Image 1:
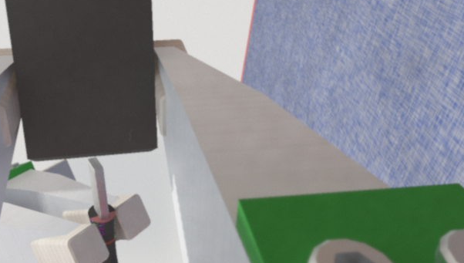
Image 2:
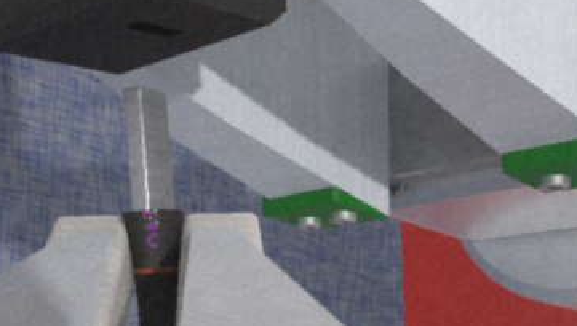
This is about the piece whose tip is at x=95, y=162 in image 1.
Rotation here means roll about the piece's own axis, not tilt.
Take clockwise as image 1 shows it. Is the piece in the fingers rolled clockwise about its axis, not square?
yes
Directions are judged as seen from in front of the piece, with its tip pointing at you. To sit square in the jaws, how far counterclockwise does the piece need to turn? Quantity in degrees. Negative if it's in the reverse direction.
24
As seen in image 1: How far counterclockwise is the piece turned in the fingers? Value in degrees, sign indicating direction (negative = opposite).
-24
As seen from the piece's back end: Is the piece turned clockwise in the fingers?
no
